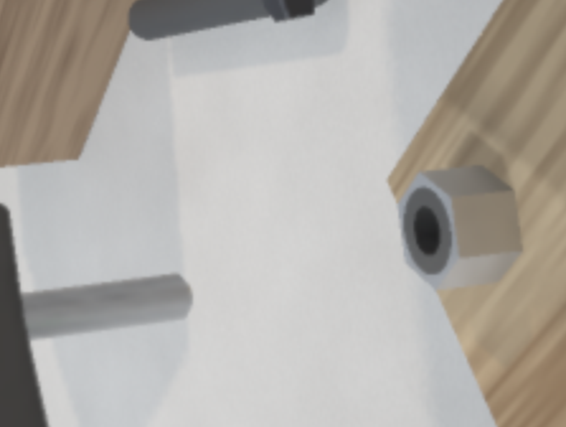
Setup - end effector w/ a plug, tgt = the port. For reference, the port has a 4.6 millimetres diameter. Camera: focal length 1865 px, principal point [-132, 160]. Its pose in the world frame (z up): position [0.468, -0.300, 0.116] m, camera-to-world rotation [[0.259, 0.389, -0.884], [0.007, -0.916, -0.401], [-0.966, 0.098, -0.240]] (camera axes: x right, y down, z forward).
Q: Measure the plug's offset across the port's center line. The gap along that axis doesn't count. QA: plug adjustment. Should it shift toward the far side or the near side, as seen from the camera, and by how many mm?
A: Far side, 4.9 mm

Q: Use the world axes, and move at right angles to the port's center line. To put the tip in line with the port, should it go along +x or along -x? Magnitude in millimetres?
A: -x, 5.8 mm

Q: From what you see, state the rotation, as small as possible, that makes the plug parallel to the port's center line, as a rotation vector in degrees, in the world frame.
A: [1, -3, 0]

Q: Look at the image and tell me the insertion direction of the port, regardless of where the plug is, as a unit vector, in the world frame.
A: [0.00, 0.00, -1.00]

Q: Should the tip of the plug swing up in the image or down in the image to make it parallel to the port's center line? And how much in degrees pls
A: 0 degrees

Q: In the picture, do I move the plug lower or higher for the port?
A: Move it higher in the picture.

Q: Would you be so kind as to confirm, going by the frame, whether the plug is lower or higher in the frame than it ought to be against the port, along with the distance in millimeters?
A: Lower, 3.1 mm

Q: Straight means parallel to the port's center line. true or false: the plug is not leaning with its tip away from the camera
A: false

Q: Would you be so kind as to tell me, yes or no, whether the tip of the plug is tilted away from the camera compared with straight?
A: Yes
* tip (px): [185, 295]
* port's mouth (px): [427, 231]
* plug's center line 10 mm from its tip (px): [77, 310]
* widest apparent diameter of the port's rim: 50 px
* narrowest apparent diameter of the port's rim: 26 px
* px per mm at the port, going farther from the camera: 5.7
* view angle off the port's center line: 60 degrees
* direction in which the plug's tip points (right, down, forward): [0.95, -0.10, 0.30]
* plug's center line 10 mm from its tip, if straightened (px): [74, 309]
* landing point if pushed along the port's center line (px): [461, 261]
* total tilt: 4 degrees
